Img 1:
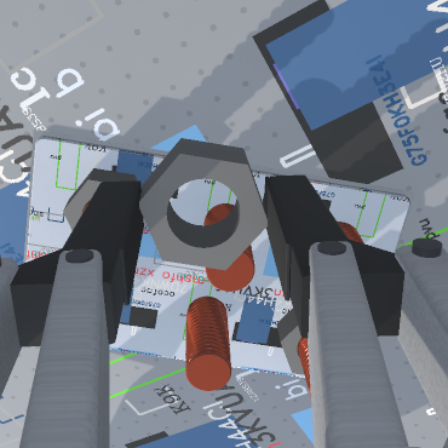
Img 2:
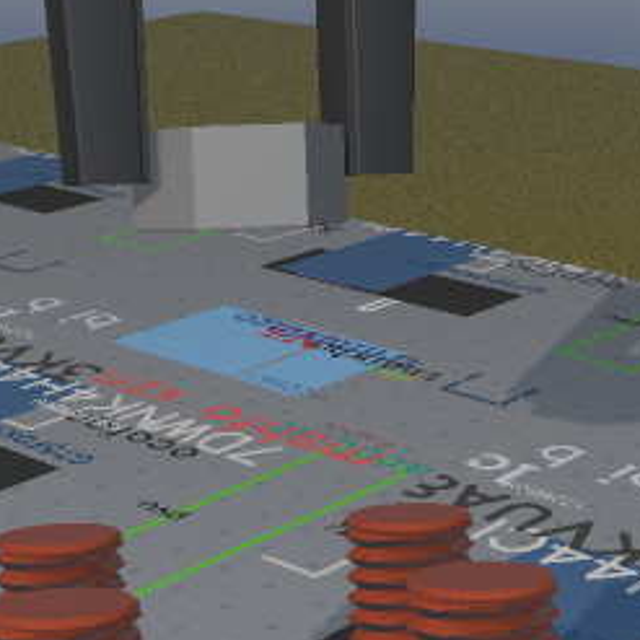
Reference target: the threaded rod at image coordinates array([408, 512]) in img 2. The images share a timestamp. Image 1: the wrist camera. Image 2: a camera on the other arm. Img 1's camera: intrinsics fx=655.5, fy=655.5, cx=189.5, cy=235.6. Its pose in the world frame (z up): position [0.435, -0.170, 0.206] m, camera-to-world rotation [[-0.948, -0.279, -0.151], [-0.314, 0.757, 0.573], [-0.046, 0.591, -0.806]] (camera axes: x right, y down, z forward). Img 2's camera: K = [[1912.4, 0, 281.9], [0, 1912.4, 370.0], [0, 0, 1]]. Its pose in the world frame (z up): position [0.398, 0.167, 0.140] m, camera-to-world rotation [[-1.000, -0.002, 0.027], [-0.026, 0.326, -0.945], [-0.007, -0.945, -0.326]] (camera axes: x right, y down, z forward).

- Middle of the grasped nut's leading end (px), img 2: (242, 227)
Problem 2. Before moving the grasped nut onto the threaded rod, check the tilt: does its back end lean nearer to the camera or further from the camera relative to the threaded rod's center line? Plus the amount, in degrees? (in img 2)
0°
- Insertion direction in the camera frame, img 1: [0.01, -0.39, 0.92]
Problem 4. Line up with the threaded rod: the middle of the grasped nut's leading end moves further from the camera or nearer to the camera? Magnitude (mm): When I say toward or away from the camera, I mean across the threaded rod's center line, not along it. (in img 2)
32.8 mm nearer
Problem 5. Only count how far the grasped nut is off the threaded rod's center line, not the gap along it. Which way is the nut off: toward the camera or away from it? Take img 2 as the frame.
Away from the camera, 32.8 mm.
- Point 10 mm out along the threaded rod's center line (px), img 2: (405, 431)
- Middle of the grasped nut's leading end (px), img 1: (203, 193)
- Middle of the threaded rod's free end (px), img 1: (230, 270)
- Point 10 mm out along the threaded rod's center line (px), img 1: (232, 285)
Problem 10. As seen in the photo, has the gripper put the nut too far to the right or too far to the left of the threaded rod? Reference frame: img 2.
It has put it too far to the left.
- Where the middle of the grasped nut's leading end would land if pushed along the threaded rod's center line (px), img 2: (252, 477)
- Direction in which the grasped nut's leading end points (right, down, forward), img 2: [0.04, 0.99, 0.10]
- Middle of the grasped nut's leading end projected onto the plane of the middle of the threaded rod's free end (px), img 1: (201, 154)
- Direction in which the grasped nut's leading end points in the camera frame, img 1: [0.01, -0.39, 0.92]
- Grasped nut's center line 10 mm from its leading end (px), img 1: (203, 208)
